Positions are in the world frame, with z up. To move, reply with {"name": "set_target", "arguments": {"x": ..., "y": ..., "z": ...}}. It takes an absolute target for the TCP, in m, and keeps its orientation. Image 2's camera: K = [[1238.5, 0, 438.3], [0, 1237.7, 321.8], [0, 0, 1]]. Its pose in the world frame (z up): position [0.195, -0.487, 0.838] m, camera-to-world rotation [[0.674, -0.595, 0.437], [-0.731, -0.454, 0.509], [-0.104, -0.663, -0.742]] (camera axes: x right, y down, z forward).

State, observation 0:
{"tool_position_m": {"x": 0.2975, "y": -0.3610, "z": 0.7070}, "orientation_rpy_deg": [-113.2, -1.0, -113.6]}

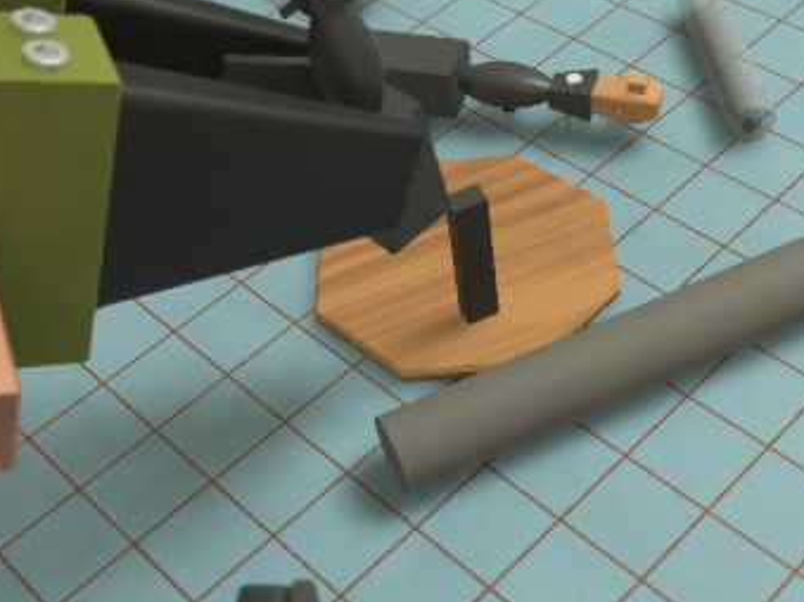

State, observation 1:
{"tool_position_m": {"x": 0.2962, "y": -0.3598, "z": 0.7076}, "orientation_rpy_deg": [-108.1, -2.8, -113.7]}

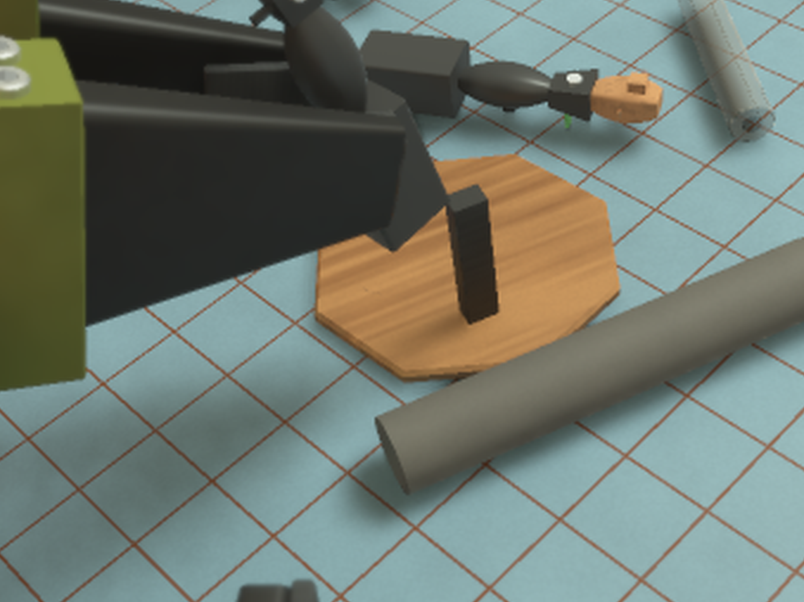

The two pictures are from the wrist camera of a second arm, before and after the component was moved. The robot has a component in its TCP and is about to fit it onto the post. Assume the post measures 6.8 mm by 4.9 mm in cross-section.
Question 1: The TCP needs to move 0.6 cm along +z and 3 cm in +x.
{"name": "set_target", "arguments": {"x": 0.3262, "y": -0.3598, "z": 0.7136}}

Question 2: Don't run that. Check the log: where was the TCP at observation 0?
{"x": 0.2975, "y": -0.3610, "z": 0.7070}

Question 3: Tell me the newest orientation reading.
[-108.1, -2.8, -113.7]
